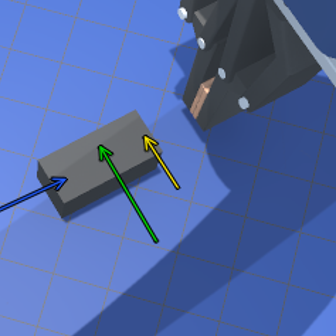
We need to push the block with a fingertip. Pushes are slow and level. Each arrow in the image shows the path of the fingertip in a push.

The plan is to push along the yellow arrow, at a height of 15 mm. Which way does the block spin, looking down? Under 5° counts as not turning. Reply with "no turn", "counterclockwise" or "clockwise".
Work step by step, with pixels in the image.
The push goes from [177, 187] to [145, 137].
In the image, it goes mostly up.
The center of mass is at [98, 164]. Projected to the push's height, it's at [99, 159].
The push's line passes right of the center of mass.
Pushing up, right of the center of mass, turns it counterclockwise.
Answer: counterclockwise
